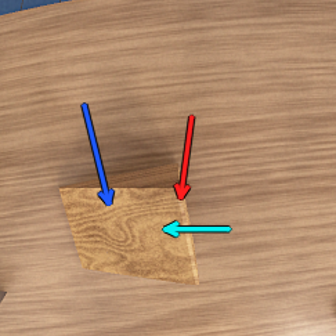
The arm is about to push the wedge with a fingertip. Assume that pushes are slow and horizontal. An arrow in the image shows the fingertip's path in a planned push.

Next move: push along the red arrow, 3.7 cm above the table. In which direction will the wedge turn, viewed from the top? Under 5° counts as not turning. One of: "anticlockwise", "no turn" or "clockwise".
clockwise
